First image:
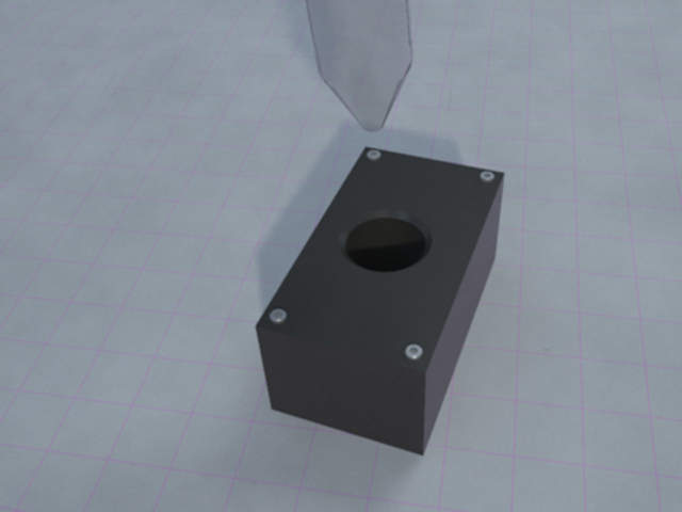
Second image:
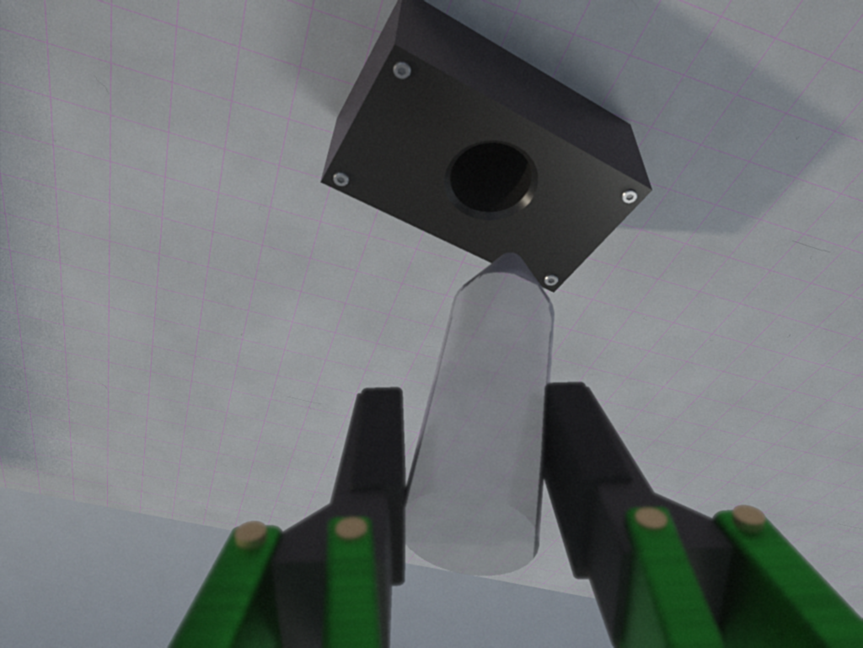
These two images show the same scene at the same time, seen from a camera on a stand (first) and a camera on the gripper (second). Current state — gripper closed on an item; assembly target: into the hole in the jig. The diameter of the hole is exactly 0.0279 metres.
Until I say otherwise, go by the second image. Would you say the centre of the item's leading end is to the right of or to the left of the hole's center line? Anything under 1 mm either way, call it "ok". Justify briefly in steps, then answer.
Leading end at (510, 262), hole at (490, 182)
Gap along the axis ≈ 44.7 mm
Pushed straight in, it lands at (504, 176)
Its miss has a component of 13.9 px right
Scale that way ≈ 2.97 px/mm
Offset = 13.9 / 2.97 = 4.7 mm
So: Right

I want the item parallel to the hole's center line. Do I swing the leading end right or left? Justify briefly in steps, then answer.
Leading end at (510, 262)
50 mm back along its center line: (491, 381)
If it were straight, that would be at (520, 396)
The difference has a component of 27.7 px left
At about 4.21 px/mm, that's 27.7 / 4.21 = 6.6 mm
Its back end leans asin(6.6 / 50) = 8° that way, so its leading end points right
So: Left

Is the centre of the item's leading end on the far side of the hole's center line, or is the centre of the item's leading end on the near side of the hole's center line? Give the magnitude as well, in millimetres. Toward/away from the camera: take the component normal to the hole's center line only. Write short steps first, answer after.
The second image: leading end at (510, 262), hole at (490, 182)
The first image: leading end at (372, 124), hole at (385, 239)
Let g be the gap along the axis, d the offset away from the second image's camera, and s the offset to the right in the second image
s ≈ 4.7 mm
In the second image it looks 23.2 mm out along the axis: 0.55 g + 0.83 d - 0.01 s = 23.2
In the first image it looks -3.0 mm across the axis (right is positive): 0.96 d - 0.28 s = -3.0
Solving: g = 44.9 mm, d = -1.8 mm
So: 1.8 mm to the near side

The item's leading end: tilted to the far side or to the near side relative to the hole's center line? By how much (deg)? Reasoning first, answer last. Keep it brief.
If it were straight, the item would be seen about 40° from end-on
It's seen about 35° from end-on
Its back end leans 40 - 35 = 5° to the near side, so its leading end points to the far side
So: 5 degrees to the far side

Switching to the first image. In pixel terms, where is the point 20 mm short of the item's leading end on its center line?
(366, 73)

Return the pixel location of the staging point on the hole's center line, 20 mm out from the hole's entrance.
(384, 194)

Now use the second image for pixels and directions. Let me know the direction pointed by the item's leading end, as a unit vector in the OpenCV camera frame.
[0.18, -0.63, 0.75]

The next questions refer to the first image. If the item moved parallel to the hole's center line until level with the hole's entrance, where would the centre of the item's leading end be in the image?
(376, 232)

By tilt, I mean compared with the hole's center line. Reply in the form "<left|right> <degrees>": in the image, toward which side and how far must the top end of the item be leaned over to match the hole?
right 4

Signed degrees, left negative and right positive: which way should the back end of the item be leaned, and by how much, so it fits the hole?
+4°

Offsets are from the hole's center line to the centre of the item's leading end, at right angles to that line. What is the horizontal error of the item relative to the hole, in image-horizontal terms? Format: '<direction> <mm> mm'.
left 3.0 mm

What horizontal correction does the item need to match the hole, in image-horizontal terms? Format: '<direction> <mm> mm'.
right 3.0 mm
